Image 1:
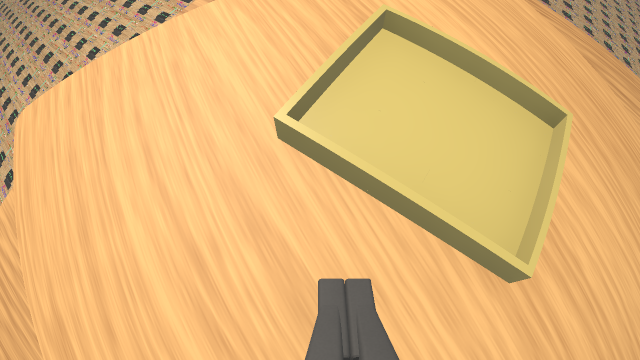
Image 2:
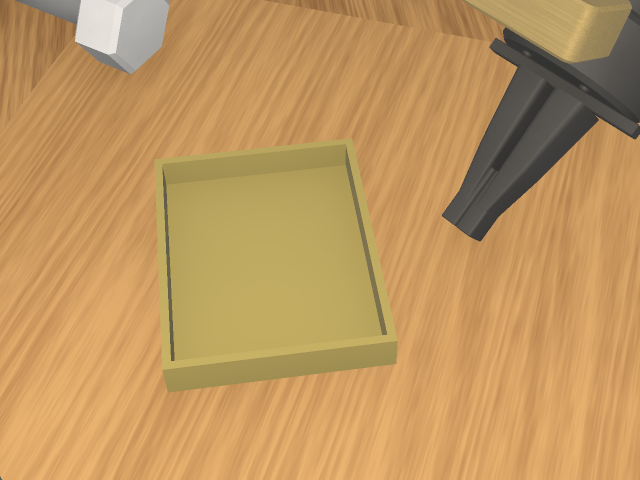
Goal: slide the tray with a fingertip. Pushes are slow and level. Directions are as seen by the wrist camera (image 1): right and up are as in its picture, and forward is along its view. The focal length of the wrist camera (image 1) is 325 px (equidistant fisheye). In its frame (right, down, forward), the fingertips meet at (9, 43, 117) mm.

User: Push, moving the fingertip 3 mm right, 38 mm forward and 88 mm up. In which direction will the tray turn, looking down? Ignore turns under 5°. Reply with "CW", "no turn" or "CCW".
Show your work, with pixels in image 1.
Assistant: The push goes from (343, 293) to (344, 87).
In image 1, it goes mostly up.
The center of mass is at (444, 125). Projected to the push's height, it's at (449, 117).
The push's line passes left of the center of mass.
Pushing up, left of the center of mass, turns it clockwise.
Answer: CW

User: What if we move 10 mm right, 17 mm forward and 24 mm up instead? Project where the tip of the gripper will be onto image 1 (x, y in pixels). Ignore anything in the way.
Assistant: (364, 223)

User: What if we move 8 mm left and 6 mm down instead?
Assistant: (322, 306)

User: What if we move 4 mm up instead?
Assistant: (343, 283)
